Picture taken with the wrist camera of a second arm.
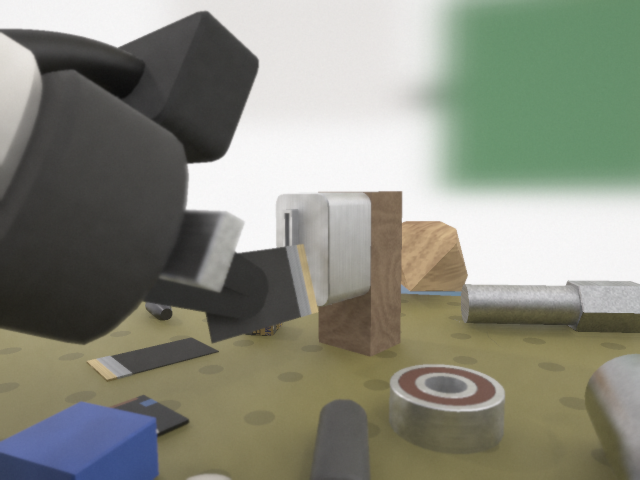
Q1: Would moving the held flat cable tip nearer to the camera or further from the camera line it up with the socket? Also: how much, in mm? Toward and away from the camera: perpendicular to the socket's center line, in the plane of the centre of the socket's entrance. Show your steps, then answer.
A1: Tip at [310, 278], socket at [287, 248]
Gap along the axis ≈ 1.2 mm
Pushed straight in, it lands at [312, 277]
Its miss has a component of 19.4 px nearer to the camera
Scale that way ≈ 1.73 px/mm
Offset = 19.4 / 1.73 = 11.2 mm
Answer: Further, 11.2 mm

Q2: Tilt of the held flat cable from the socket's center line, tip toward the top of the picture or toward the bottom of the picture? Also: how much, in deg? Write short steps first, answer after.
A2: Tip at [310, 278]
20 mm back along its center line: [273, 285]
If it were straight, that would be at [273, 285]
The difference has a component of 0.0 px toward the bottom of the picture
At about 2.71 px/mm, that's 0.0 / 2.71 = 0.0 mm
Its back end leans asin(0.0 / 20) = 0° that way
Answer: 0°

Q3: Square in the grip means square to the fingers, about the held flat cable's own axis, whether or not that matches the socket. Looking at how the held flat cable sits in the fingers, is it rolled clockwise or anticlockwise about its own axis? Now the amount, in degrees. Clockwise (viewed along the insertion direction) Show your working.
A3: Across its tip, its midline runs from [302, 244] to [317, 311]
Square in the fingers, that would run from [309, 244] to [310, 311]
So it's rolled about 16° anticlockwise
Answer: Anticlockwise, 16°

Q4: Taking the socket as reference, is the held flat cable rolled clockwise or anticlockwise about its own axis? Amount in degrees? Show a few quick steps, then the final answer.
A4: Across its tip, its midline runs from [302, 244] to [317, 311]
Matched to the socket, that would run from [309, 244] to [310, 311]
So it's rolled about 16° anticlockwise
Answer: Anticlockwise, 16°

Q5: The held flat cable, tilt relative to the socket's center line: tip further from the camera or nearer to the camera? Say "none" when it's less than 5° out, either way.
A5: none

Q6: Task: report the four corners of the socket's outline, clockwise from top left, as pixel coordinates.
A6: [285, 213], [288, 213], [289, 282], [286, 281]

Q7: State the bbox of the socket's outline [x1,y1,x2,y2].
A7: [285, 213, 289, 282]

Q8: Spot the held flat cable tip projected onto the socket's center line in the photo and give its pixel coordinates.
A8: [285, 248]
